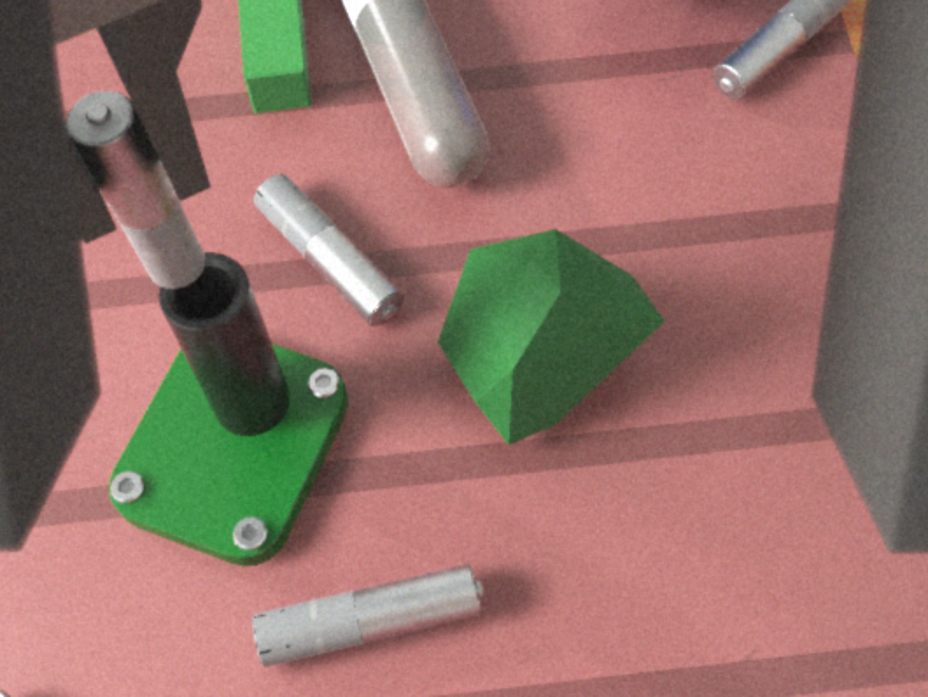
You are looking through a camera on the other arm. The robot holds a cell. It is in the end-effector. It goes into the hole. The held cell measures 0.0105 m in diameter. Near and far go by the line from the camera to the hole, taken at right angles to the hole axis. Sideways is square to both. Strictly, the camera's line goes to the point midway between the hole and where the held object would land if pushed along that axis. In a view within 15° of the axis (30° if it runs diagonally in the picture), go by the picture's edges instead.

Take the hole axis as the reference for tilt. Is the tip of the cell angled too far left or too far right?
Too far right
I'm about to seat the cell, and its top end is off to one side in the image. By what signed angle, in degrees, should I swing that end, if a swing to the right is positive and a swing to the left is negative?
2°
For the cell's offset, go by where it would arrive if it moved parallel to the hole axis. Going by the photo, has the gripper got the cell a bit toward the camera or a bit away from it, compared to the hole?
A bit away from the camera, 3.1 mm.
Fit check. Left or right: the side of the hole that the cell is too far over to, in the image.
Left
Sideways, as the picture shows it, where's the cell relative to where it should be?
Too far left
